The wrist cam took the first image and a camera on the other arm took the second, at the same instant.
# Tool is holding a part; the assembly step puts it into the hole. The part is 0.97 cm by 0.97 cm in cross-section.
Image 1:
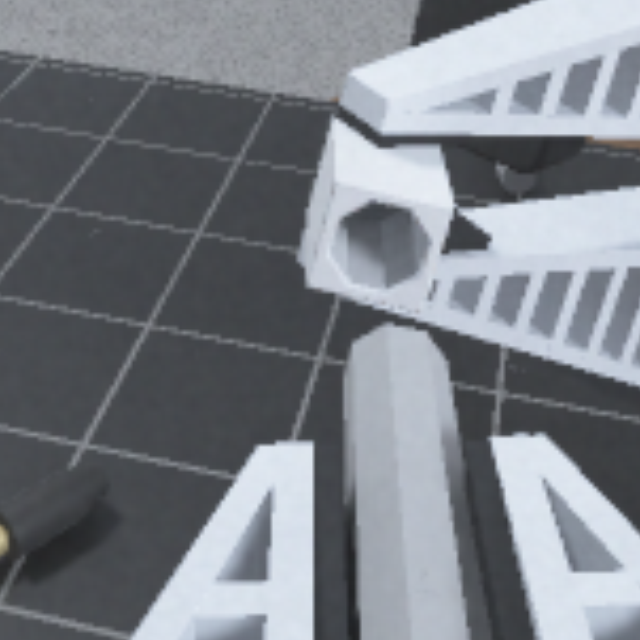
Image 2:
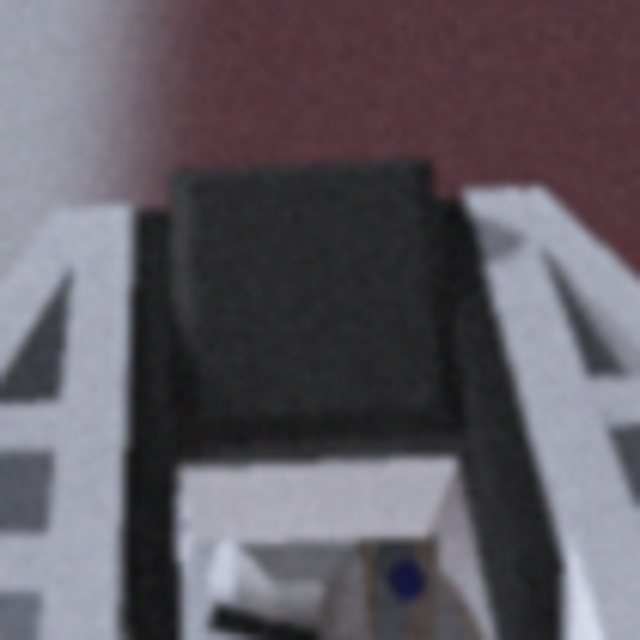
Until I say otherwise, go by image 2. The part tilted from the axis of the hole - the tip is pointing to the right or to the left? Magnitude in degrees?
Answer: 0 degrees

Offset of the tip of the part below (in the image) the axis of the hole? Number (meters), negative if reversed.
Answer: 0.0005

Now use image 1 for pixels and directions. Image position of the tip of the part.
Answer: (395, 369)

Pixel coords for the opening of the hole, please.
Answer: (378, 248)

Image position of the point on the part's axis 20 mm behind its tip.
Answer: (406, 495)

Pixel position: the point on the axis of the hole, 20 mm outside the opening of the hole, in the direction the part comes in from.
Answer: (387, 332)

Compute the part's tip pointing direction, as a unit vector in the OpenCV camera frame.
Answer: [0.03, -0.26, 0.97]

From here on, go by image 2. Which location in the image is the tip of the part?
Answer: (295, 511)

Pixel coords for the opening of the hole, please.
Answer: (299, 417)

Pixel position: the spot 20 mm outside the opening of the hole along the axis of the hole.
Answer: (294, 485)

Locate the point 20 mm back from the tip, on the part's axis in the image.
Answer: (289, 557)

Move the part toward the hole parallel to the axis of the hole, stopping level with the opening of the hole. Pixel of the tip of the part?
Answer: (303, 425)

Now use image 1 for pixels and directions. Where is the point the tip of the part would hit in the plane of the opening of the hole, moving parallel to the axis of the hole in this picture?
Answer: (382, 250)
